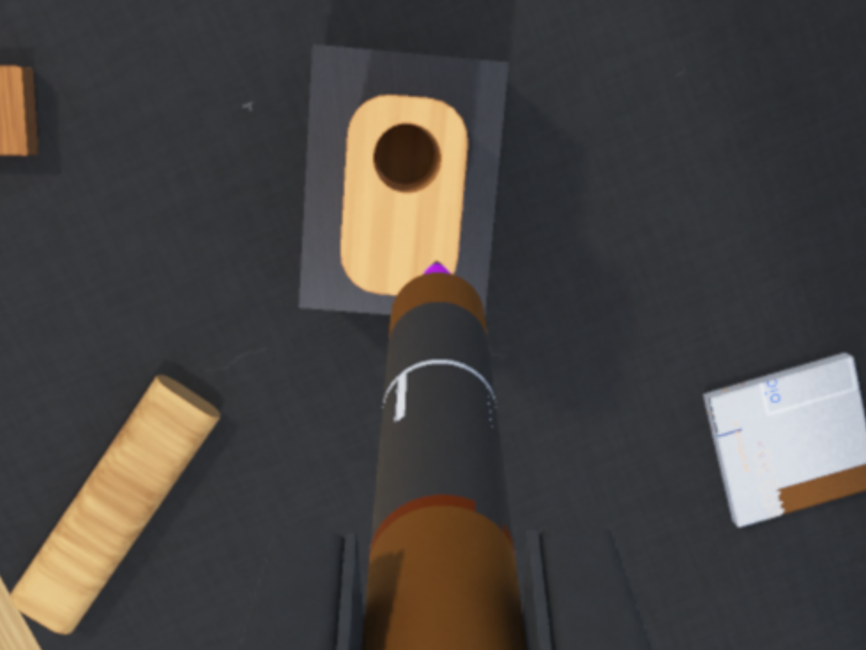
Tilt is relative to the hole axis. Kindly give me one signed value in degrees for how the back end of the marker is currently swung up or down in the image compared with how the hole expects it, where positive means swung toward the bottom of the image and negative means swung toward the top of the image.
+11°

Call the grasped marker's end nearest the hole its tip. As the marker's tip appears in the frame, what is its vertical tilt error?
Tip tilted up

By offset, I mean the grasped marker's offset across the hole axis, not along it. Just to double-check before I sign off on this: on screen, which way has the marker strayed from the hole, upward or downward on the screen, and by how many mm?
Downward, 15 mm

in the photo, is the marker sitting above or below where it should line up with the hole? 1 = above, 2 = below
2

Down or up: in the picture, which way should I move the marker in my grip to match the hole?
up

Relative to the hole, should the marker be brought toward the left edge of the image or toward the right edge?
It should be brought toward the left edge.

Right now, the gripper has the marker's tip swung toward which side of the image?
Right

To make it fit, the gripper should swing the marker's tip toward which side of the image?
Left
